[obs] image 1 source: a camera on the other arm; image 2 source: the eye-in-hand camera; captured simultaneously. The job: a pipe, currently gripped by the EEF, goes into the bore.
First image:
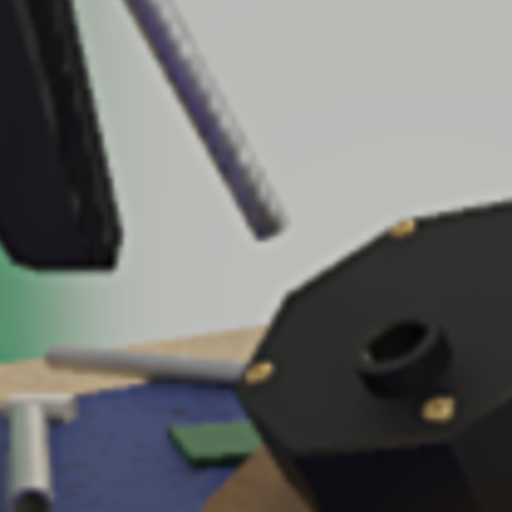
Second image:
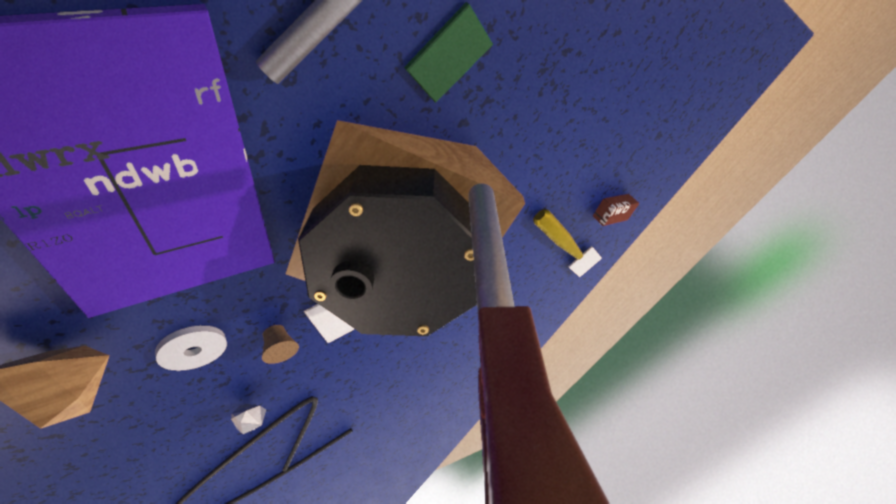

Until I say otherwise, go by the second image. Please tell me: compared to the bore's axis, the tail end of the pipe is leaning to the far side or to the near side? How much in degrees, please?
near side, 1 deg
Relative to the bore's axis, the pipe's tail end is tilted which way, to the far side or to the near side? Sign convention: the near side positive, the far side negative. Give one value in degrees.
+1
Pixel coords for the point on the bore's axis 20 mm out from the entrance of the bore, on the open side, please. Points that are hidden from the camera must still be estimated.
(342,316)
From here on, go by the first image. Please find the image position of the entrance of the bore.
(395,340)
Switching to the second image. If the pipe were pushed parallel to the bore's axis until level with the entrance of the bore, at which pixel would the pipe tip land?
(481,194)
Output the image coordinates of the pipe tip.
(481,194)
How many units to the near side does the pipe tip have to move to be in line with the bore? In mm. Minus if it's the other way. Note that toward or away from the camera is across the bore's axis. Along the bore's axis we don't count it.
-59
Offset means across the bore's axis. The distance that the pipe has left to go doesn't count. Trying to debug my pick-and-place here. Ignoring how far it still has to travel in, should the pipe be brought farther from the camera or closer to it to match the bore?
Farther
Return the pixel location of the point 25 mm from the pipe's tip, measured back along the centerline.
(485,227)
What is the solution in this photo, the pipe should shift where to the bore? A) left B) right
A
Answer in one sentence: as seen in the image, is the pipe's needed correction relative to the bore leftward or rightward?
Its needed correction is leftward.
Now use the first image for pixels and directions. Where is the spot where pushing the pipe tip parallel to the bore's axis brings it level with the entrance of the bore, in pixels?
(272,229)
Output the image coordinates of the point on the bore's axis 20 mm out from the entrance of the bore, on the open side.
(358,265)
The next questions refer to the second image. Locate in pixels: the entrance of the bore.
(350,287)
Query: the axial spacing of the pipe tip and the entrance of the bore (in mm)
0 mm
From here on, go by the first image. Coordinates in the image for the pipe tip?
(272,229)
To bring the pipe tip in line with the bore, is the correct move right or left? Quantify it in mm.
right, 14 mm
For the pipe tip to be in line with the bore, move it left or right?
right
